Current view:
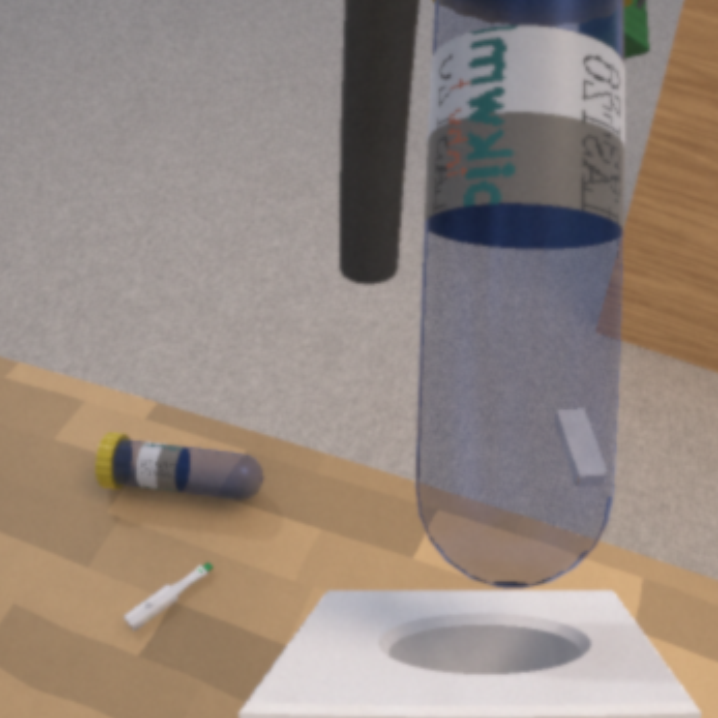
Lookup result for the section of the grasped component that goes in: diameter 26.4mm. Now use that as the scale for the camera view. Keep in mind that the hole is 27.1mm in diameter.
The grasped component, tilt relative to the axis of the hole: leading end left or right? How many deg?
Left, 2°

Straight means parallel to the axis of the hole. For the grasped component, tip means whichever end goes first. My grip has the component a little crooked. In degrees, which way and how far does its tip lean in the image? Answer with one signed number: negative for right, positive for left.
2°

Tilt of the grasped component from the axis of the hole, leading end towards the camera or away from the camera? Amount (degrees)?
Towards, 1°

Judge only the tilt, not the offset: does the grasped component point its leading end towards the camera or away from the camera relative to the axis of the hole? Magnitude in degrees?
Towards, 1°

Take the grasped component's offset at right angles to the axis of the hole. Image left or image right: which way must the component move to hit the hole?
Image left

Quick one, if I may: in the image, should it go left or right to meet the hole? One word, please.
left

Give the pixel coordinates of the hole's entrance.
[484, 640]

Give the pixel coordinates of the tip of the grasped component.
[510, 584]

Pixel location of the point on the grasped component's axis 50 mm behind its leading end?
[524, 215]

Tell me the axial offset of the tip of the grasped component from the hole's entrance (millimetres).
8.6 mm

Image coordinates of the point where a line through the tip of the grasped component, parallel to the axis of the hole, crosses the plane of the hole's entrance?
[509, 645]

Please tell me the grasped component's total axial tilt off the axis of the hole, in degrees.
2°
